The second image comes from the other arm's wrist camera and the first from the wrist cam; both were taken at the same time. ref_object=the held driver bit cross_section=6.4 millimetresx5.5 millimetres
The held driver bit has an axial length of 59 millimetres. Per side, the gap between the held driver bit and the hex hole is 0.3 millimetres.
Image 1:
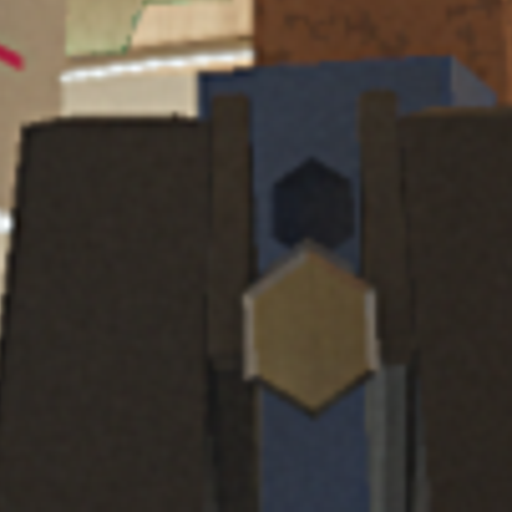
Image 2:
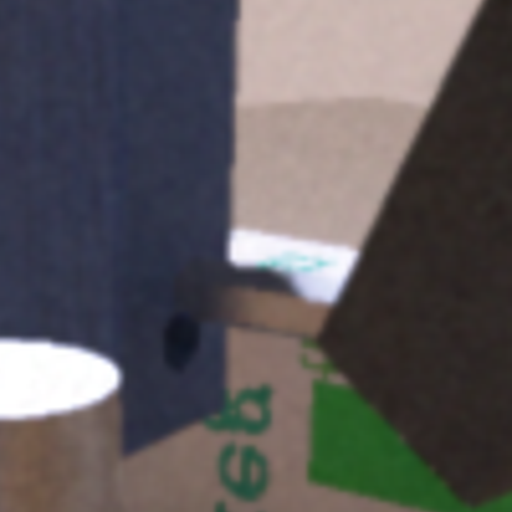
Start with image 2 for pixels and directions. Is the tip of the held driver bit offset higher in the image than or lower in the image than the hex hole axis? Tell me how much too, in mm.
Higher, 4.9 mm
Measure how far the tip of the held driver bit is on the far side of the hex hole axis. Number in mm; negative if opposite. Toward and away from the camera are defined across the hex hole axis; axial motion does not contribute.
-1.5
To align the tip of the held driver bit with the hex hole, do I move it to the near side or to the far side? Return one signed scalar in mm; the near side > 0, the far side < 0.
-1.5
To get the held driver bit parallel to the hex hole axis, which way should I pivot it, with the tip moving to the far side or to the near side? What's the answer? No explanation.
Near side
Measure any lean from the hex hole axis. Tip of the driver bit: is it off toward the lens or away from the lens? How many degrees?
Away from the lens, 16°
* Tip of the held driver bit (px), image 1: (309, 288)
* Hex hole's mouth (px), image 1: (312, 209)
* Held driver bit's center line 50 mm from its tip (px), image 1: (310, 323)
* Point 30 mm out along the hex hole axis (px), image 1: (180, 154)
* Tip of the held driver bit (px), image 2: (193, 288)
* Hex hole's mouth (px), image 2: (182, 338)
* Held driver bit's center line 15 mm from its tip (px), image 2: (304, 306)
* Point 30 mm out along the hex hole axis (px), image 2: (464, 395)
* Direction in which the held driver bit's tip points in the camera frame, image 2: [-0.74, -0.07, 0.67]
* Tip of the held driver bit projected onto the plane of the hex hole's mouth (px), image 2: (184, 287)
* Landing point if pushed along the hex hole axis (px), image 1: (313, 289)
